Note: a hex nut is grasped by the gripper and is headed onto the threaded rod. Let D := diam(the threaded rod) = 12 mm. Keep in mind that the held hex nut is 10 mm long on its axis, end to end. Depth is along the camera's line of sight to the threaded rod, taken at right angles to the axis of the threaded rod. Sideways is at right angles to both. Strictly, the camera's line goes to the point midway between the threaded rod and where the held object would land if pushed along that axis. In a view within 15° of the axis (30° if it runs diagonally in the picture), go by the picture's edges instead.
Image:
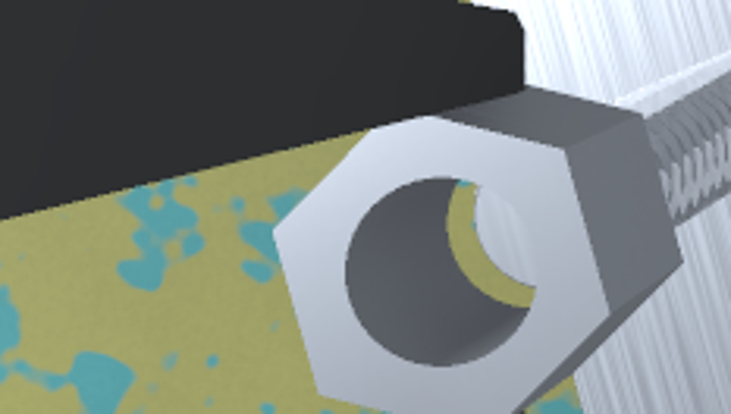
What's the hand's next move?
It's lined up and straight, so slide it straight on.
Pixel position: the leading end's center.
[534, 222]
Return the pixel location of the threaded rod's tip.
[551, 213]
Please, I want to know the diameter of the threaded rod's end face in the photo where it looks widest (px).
160 px
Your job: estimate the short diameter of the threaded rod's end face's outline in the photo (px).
155 px
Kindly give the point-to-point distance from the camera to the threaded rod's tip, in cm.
12.7 cm
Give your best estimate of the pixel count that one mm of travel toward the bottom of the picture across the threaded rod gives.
13.6
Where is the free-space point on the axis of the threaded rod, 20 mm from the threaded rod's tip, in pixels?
[358, 315]
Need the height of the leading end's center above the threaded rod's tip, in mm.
2.2 mm
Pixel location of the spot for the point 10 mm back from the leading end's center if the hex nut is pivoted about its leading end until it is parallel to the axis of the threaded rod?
[444, 270]
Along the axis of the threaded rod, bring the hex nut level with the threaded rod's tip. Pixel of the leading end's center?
[551, 213]
